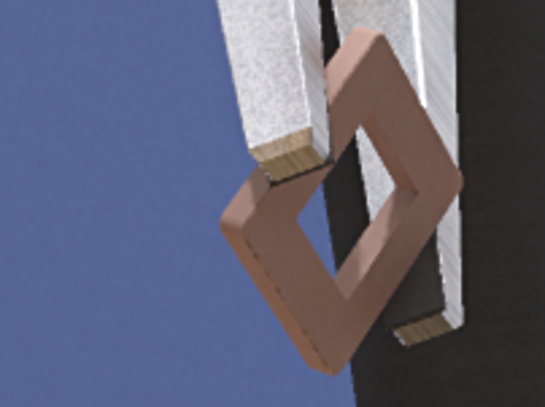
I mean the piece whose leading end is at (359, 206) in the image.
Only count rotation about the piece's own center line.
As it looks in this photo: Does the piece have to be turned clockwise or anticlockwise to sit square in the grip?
anticlockwise

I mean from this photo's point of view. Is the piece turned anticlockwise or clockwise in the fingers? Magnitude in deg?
clockwise, 5°

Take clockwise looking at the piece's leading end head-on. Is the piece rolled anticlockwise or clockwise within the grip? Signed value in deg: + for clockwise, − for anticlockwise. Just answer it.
5
